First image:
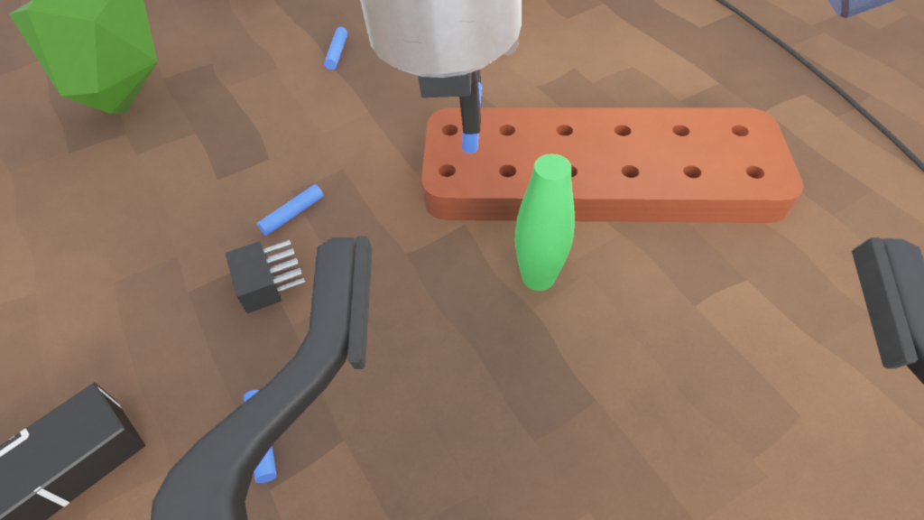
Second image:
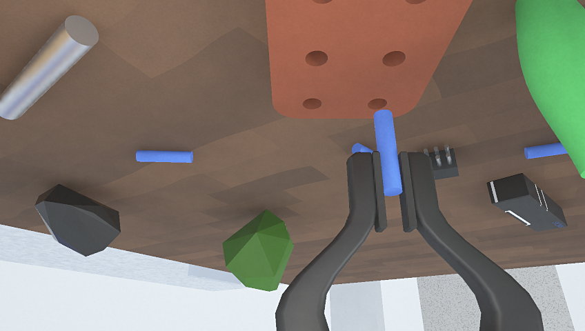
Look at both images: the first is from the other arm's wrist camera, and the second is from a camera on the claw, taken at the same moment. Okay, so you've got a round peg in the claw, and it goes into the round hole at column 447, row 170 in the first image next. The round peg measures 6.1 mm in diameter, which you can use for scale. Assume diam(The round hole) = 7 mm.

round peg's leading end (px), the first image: [469, 147]
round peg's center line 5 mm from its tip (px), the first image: [470, 137]
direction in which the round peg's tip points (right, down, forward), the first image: [-0.03, 0.62, 0.79]
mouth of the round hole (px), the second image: [377, 104]
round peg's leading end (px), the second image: [382, 115]
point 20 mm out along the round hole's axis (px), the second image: [383, 152]
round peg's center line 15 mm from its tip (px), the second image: [387, 153]
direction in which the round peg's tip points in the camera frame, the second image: [0.02, -0.88, 0.48]
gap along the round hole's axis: 11 mm
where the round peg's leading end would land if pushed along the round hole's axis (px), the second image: [379, 88]
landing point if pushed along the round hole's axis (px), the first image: [470, 168]
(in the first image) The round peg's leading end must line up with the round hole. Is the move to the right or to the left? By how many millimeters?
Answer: 9 mm left
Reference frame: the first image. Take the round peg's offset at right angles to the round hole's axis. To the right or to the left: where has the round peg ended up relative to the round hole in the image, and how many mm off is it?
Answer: To the right, 9 mm
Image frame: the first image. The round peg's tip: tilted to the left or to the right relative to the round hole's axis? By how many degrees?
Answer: 3° left
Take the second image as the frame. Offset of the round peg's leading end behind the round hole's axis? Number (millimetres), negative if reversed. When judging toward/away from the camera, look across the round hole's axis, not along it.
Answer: -9
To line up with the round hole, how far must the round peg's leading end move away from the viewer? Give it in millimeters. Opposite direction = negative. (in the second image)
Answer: 9
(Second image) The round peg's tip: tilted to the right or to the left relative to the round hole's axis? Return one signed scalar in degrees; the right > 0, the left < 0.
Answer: 1
